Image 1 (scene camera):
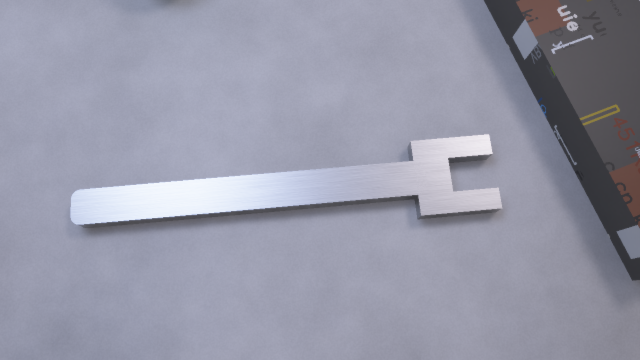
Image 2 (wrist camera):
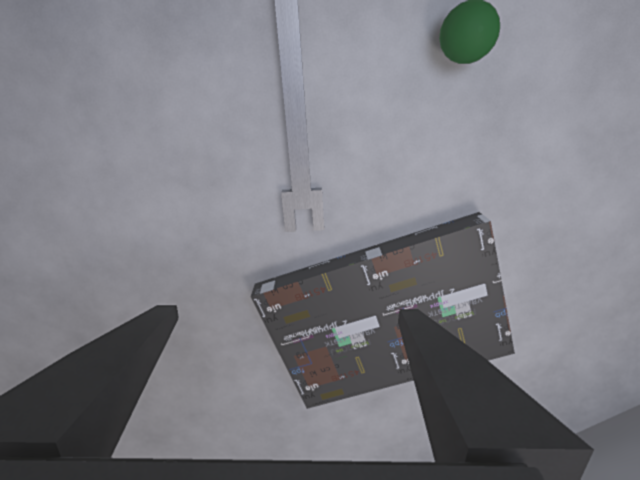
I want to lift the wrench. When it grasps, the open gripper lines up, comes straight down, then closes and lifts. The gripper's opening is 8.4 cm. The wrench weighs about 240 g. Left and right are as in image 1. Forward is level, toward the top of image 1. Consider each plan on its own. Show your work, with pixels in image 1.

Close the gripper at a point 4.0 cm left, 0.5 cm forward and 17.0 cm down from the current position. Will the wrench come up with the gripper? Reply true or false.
Open fingertips: (323, 65) and (326, 251)
Their height above the table: 1.6 cm
Way in: clear.
Between the pads: nothing. They close 0.7 cm short of it.
Answer: false

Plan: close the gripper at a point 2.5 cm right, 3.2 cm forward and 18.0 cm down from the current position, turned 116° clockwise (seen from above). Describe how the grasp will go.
Open fingertips: (379, 71) and (548, 142)
Their height above the table: 0.6 cm
Way in: a finger hits the book at (585, 129).
Answer: A finger hits the book on the way in.

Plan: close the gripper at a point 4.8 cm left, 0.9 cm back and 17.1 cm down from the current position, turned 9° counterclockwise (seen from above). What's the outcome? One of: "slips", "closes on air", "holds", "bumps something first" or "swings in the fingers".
Open fingertips: (289, 97) and (322, 285)
Their height above the table: 1.5 cm
Way in: clear.
Between the pads: nothing. They close 0.5 cm short of it.
Answer: closes on air
